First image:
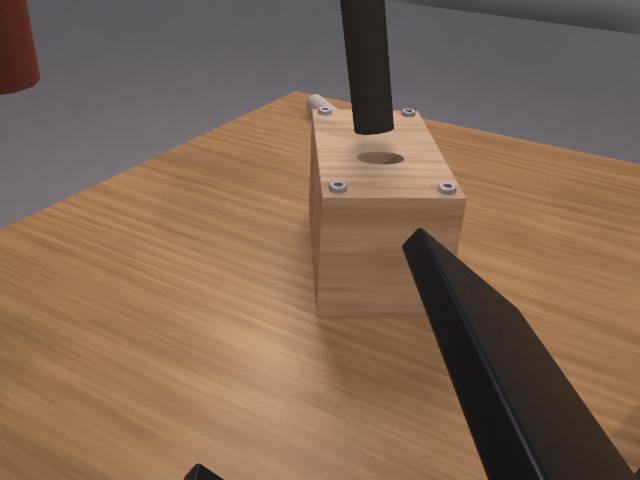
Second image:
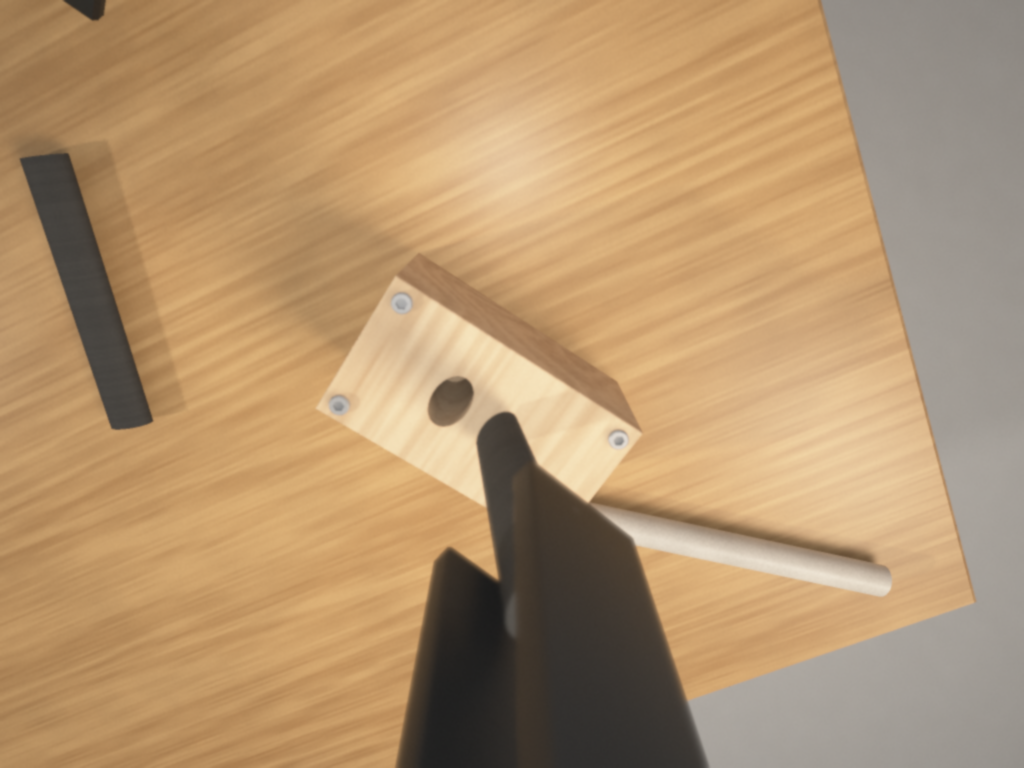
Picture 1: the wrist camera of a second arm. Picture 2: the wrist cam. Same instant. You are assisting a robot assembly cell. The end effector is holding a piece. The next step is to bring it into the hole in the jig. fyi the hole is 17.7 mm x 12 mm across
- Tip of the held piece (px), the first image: x=374, y=129
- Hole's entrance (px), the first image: x=380, y=157
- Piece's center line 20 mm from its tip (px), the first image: x=369, y=79
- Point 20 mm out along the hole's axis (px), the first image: x=385, y=105
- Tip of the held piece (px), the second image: x=497, y=433
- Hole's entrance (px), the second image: x=450, y=401
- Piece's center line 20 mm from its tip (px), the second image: x=502, y=453
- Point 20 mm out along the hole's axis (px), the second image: x=444, y=427
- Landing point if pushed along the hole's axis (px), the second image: x=497, y=427
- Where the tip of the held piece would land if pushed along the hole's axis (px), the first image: x=373, y=141
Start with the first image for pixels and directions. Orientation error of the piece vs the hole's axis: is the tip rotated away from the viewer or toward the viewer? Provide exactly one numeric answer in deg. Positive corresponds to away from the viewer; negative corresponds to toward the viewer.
1
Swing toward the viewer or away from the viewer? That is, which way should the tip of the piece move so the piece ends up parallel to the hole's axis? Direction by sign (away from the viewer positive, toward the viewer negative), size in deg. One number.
-1
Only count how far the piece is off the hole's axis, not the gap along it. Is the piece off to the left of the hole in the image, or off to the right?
It's off to the left.
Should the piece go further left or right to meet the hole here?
right
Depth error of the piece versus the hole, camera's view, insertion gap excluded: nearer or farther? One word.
farther
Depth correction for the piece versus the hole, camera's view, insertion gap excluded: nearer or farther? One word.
nearer
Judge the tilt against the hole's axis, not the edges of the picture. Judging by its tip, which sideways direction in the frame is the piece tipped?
Right
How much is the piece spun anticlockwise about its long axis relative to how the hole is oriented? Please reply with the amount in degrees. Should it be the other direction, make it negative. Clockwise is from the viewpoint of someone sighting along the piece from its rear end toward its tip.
-7
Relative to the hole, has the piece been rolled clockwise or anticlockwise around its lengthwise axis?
Clockwise
